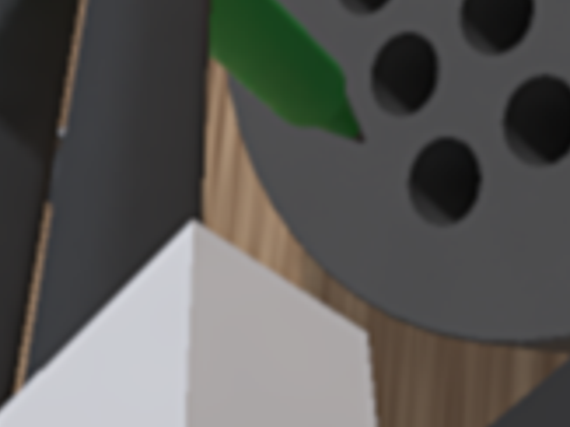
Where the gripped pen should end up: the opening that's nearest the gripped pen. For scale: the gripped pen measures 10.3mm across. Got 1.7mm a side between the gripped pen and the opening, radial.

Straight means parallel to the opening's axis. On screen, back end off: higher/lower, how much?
Higher, 11°
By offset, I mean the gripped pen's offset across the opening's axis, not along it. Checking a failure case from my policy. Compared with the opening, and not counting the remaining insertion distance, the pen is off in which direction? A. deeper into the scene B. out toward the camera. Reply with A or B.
B
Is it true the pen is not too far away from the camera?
Yes
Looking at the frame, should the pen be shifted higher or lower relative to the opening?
Lower
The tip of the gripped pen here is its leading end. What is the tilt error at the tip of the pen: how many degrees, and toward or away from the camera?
19° away from the camera
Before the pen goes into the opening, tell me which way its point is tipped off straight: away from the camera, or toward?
Away
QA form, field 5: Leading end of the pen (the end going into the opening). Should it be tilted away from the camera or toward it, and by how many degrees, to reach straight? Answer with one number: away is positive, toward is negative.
-19°
